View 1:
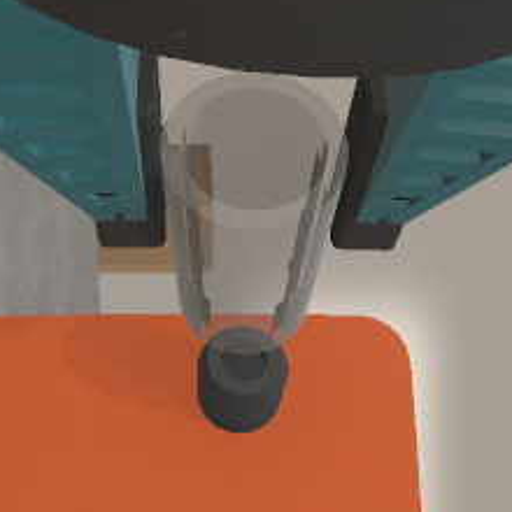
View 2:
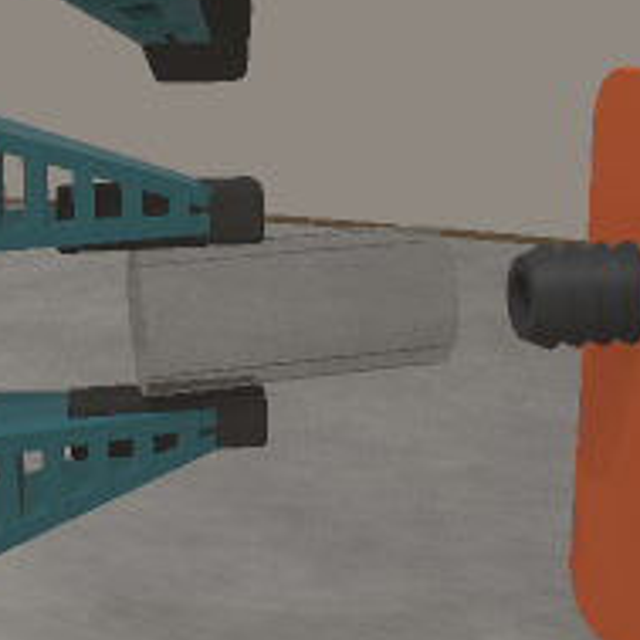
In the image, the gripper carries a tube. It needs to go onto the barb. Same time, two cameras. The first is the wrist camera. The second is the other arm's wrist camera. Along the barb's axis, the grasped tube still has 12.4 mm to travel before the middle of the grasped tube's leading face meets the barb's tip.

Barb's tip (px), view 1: (244, 359)
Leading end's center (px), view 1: (243, 292)
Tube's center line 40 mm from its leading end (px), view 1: (251, 182)
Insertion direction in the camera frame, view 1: [0.00, 0.27, 0.96]
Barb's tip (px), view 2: (521, 297)
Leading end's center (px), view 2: (433, 293)
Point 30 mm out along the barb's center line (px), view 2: (340, 307)
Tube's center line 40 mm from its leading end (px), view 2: (195, 316)
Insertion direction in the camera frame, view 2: [0.96, -0.06, 0.28]
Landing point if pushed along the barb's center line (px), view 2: (504, 290)
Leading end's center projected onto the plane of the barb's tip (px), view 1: (240, 320)
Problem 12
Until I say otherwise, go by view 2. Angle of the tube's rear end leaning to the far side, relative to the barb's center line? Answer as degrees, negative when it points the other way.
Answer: -4
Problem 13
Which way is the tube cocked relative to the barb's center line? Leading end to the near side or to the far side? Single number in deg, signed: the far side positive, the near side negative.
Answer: +4
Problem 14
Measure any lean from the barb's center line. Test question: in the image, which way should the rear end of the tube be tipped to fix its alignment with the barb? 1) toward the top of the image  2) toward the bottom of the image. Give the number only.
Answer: 1
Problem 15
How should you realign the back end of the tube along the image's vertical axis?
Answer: Tilt it up
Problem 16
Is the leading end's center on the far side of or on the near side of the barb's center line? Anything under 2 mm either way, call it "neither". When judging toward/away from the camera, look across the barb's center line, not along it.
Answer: Far side
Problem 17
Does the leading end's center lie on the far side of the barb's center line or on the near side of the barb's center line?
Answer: Far side
